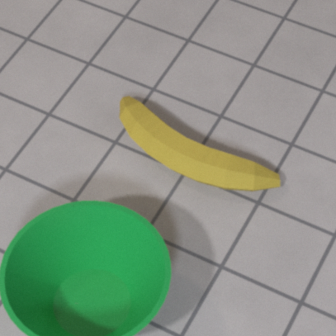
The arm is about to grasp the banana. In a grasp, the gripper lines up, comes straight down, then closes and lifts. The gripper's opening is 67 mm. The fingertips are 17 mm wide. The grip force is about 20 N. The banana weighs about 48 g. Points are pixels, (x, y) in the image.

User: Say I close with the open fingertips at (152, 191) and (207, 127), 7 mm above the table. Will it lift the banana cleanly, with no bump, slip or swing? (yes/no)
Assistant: yes
